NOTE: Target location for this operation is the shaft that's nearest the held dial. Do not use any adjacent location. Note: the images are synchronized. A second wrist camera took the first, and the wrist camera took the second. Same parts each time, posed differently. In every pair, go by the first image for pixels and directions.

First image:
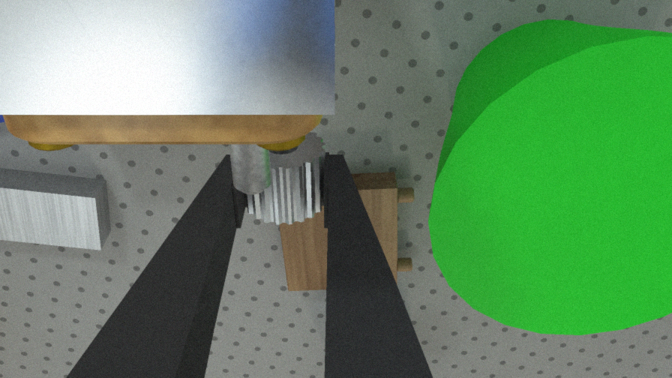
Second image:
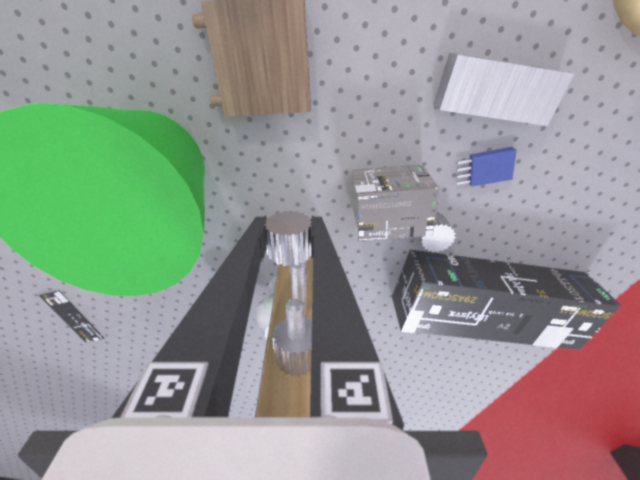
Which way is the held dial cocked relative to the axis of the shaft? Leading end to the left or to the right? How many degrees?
0°

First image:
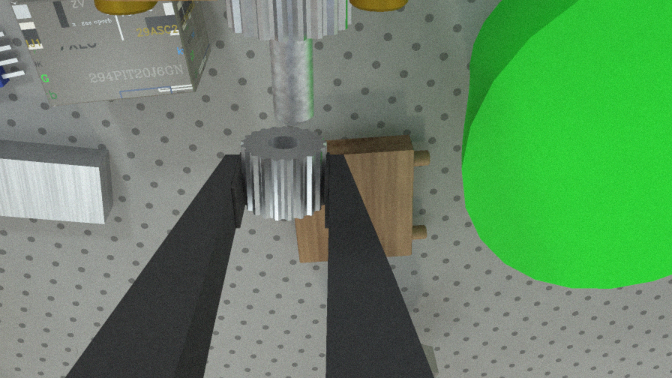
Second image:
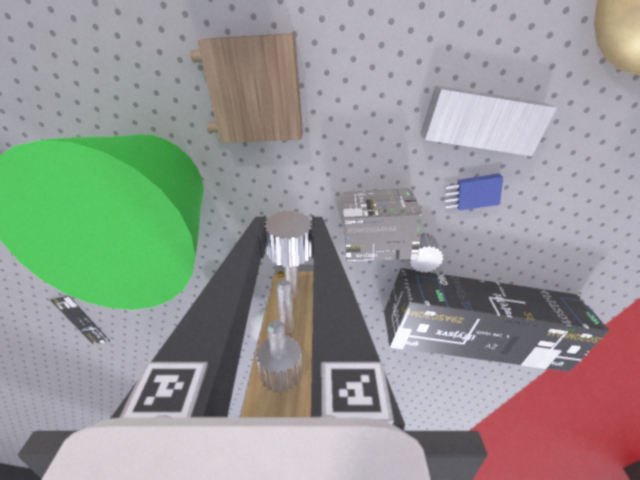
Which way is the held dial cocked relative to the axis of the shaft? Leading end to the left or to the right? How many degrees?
Right, 2°

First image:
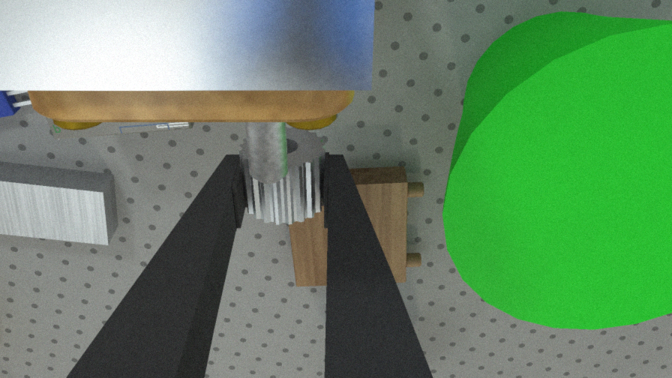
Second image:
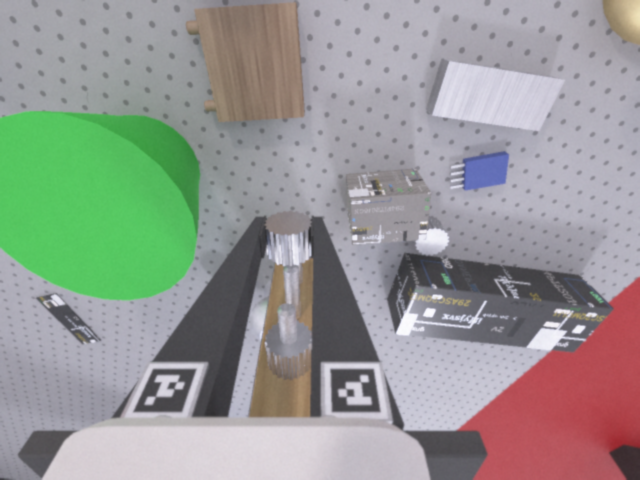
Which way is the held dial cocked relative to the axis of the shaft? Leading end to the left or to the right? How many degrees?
0°

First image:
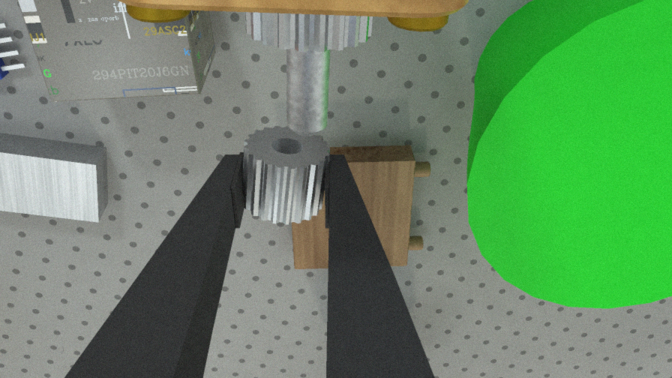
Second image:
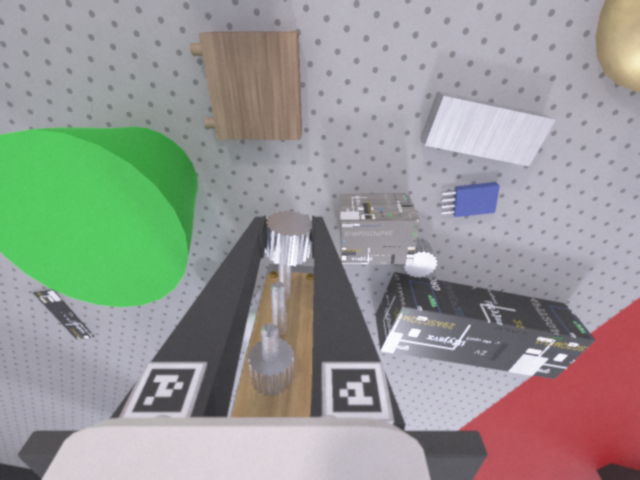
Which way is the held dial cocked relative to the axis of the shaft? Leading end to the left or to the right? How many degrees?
Right, 5°

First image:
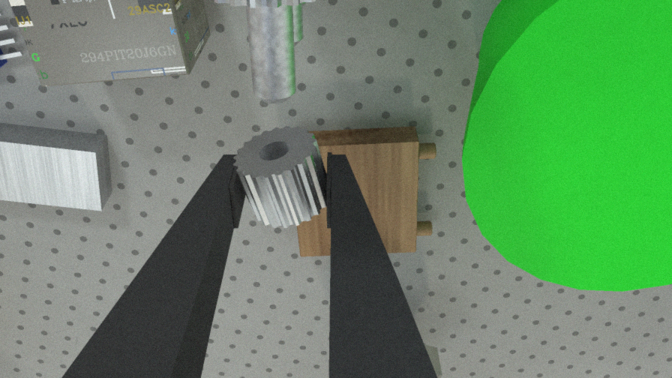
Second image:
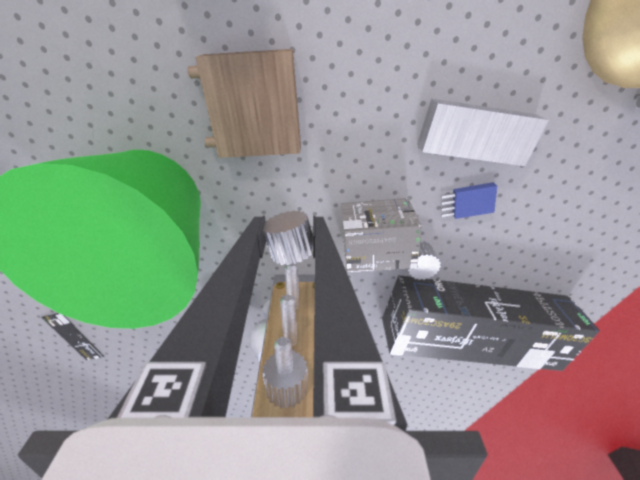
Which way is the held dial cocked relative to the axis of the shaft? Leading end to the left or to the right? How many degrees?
Left, 13°
